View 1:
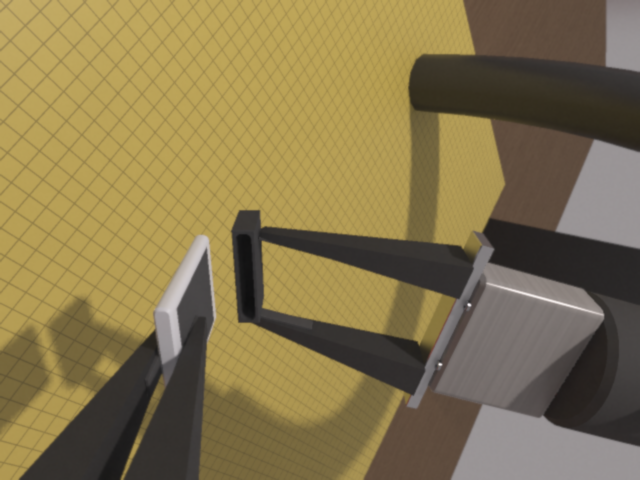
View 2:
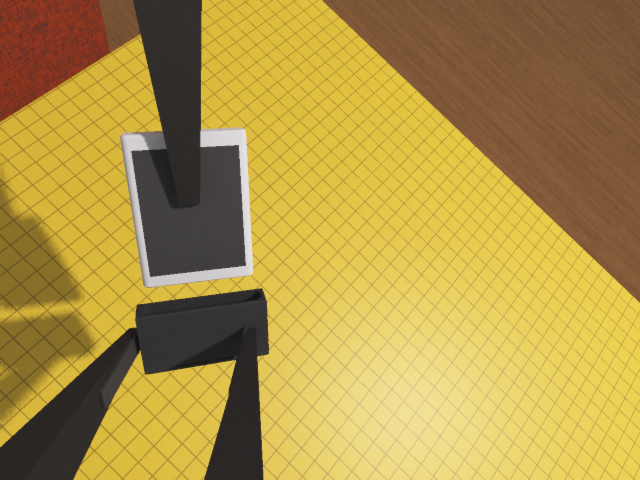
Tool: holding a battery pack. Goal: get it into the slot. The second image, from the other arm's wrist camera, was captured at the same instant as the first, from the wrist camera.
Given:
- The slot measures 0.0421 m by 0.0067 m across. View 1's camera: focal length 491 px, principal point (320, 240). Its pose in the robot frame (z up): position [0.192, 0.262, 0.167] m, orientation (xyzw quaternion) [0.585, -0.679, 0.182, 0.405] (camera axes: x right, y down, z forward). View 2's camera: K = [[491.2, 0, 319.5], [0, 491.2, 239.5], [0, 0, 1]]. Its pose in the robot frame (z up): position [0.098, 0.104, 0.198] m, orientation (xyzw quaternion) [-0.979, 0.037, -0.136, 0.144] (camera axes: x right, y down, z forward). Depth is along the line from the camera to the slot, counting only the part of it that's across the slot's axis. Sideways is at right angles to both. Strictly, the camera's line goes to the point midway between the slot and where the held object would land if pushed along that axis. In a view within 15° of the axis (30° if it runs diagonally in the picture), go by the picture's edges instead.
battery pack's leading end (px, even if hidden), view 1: (205, 278)
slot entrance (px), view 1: (245, 278)
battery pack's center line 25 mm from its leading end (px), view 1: (192, 310)
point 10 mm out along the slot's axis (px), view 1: (242, 290)
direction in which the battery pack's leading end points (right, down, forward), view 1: [-0.01, -0.41, 0.91]
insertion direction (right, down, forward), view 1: [-0.01, -0.41, 0.91]
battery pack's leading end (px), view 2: (199, 279)
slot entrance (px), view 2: (202, 302)
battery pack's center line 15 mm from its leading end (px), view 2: (196, 244)
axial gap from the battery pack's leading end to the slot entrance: 0 mm
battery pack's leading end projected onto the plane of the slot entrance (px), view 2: (199, 279)
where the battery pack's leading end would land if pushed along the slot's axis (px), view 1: (206, 278)
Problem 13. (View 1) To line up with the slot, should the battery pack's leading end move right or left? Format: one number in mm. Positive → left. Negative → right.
-16
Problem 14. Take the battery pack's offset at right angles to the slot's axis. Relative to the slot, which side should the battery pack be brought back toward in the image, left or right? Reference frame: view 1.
Right
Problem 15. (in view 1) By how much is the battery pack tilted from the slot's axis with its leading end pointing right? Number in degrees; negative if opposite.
0
